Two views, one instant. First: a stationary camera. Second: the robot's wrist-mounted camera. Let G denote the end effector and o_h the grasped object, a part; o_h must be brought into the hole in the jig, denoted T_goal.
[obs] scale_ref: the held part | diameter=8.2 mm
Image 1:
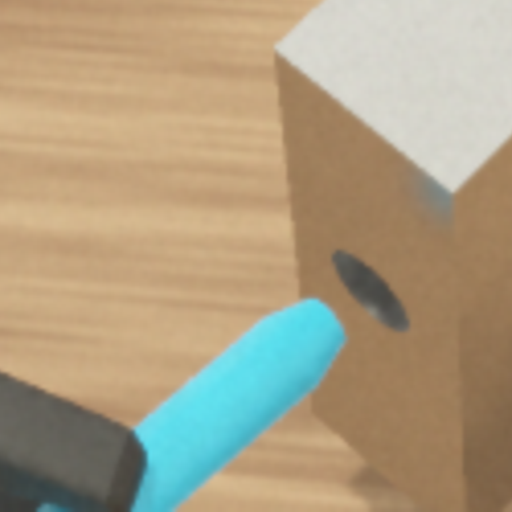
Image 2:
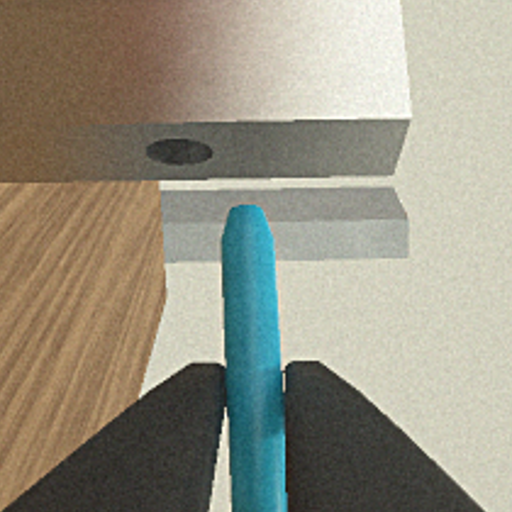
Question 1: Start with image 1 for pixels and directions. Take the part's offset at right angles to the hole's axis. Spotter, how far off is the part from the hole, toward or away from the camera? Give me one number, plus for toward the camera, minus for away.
+10.6 mm
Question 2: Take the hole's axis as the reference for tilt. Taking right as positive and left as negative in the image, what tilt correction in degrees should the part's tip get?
-4°
